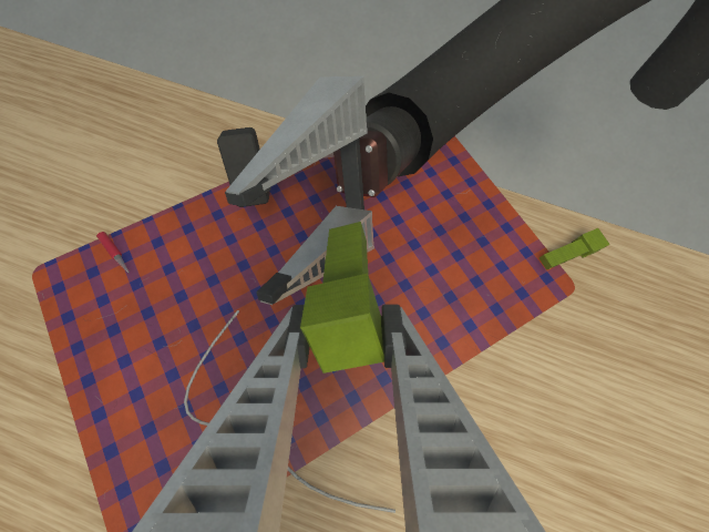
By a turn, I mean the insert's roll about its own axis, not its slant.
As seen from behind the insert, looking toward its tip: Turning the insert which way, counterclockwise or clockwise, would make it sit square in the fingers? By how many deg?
15° clockwise

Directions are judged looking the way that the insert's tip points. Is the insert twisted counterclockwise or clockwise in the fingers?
counterclockwise
